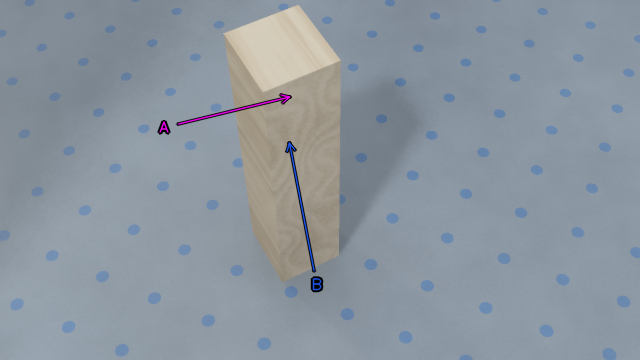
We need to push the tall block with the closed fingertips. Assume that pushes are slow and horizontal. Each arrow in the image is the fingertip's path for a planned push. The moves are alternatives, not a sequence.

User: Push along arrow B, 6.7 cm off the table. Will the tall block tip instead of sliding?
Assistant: Yes.

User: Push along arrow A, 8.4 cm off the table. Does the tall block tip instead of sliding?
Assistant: Yes
